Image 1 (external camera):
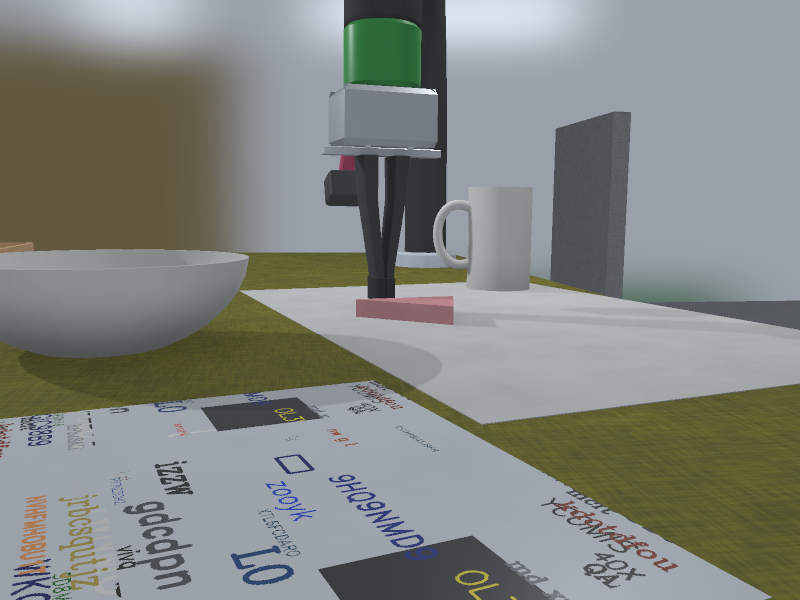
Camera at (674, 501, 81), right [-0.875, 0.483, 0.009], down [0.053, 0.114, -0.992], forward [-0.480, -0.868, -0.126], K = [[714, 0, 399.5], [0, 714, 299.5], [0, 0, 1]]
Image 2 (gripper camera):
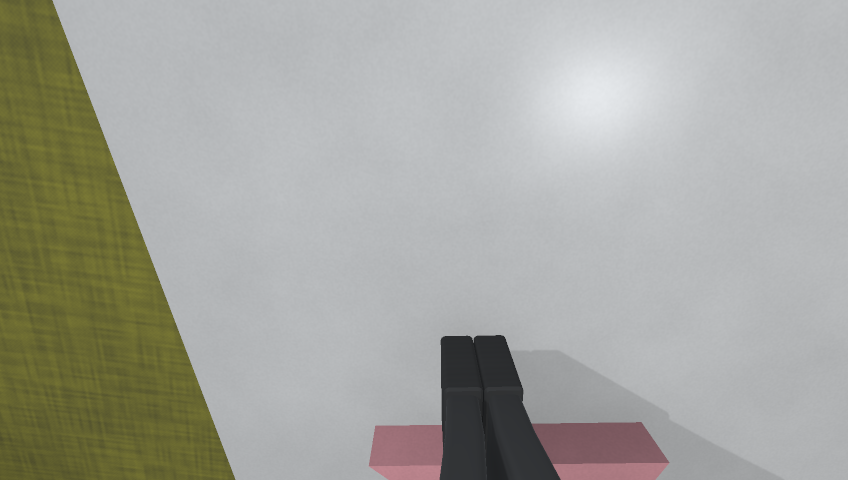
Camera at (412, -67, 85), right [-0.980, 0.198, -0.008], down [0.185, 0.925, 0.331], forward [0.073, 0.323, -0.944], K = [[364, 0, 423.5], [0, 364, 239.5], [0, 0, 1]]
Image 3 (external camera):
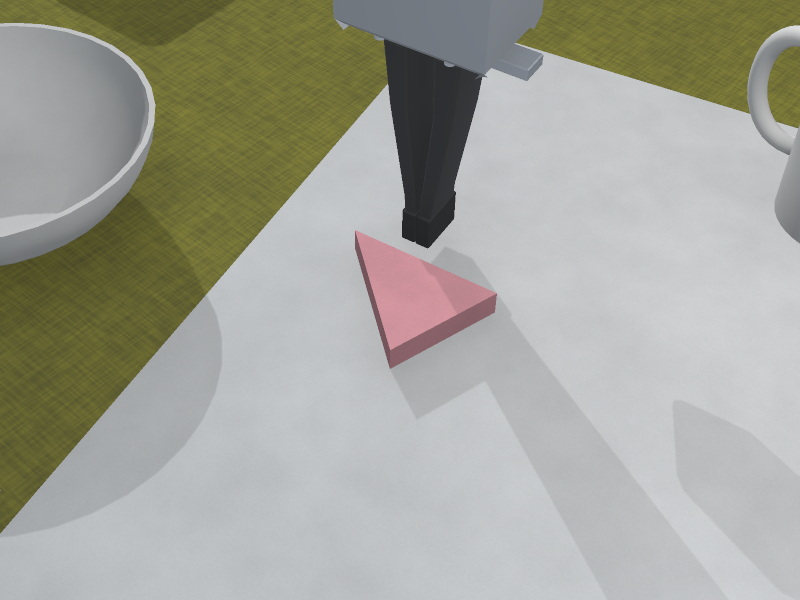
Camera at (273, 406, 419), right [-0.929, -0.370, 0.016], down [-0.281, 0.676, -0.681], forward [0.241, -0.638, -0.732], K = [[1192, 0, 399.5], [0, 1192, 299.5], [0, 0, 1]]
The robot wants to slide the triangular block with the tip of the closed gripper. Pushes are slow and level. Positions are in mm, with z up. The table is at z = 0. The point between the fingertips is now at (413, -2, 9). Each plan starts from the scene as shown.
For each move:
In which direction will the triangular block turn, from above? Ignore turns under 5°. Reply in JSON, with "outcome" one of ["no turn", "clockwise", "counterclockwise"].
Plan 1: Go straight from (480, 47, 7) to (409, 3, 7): {"outcome": "clockwise"}
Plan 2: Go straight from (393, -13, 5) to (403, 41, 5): {"outcome": "no turn"}
